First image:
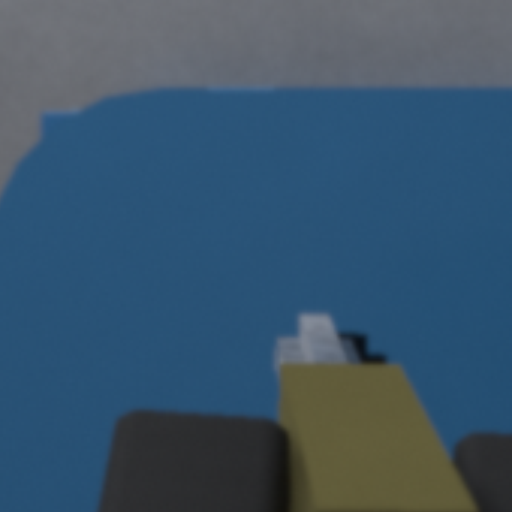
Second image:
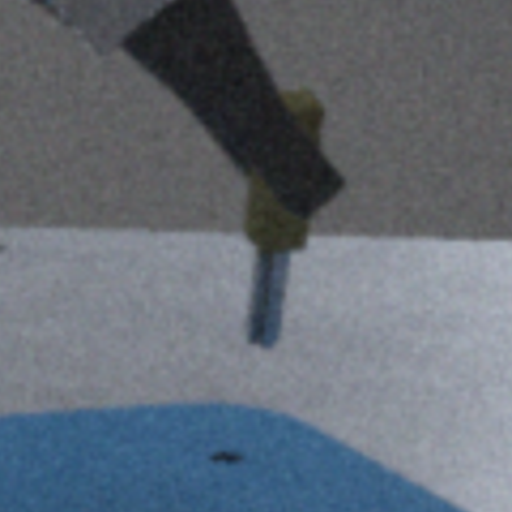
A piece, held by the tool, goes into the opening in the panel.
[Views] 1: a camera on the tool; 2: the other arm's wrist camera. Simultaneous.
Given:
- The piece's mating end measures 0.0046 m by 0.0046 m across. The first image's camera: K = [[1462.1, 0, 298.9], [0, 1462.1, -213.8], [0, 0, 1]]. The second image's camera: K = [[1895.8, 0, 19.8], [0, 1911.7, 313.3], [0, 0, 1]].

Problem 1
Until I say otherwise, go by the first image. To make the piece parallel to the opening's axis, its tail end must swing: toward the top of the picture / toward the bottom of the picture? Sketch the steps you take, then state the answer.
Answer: Tip at (312, 351)
20 mm back along its center line: (347, 457)
If it were straight, that would be at (230, 422)
The difference has a component of 33.7 px toward the bottom of the picture
At about 21.43 px/mm, that's 33.7 / 21.43 = 1.6 mm
Its tail end leans asin(1.6 / 20) = 5° that way, so its tip points toward the top of the picture
Answer: Up
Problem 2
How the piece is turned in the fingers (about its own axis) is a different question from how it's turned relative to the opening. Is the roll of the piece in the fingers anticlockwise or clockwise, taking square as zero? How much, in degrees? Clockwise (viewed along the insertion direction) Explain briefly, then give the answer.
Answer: Across its tip, its midline runs from (275, 351) to (348, 352)
Square in the fingers, that would run from (275, 350) to (348, 352)
So it's rolled about 0°
Answer: 0°
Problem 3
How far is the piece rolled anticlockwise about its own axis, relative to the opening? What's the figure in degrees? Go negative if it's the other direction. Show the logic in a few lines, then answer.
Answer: Across its tip, its midline runs from (275, 351) to (348, 352)
Matched to the opening, that would run from (275, 352) to (349, 350)
So it's rolled about 3° clockwise
Answer: -3
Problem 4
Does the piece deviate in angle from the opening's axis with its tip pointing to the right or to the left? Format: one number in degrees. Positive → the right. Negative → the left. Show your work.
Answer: Tip at (312, 351)
20 mm back along its center line: (347, 457)
If it were straight, that would be at (230, 422)
The difference has a component of 113.0 px to the right
At about 19.58 px/mm, that's 113.0 / 19.58 = 5.8 mm
Its tail end leans asin(5.8 / 20) = 17° that way, so its tip points to the left
Answer: -17
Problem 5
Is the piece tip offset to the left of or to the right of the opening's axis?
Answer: Right
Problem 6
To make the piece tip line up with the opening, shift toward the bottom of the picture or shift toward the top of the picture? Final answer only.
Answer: Down
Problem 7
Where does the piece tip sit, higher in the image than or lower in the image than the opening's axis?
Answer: Higher
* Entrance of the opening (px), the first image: (351, 370)
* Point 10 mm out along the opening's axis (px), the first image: (325, 399)
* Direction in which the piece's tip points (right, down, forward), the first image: [-0.08, 0.12, 0.99]
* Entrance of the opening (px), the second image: (226, 457)
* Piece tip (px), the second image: (261, 340)
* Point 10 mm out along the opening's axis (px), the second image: (230, 389)
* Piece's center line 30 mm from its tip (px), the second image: (286, 146)
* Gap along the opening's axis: 17.1 mm
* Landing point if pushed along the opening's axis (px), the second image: (255, 457)
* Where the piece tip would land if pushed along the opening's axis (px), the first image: (359, 311)
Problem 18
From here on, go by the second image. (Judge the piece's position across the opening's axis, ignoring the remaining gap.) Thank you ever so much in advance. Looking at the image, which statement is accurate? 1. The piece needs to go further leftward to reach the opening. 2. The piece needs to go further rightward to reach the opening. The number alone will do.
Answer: 1
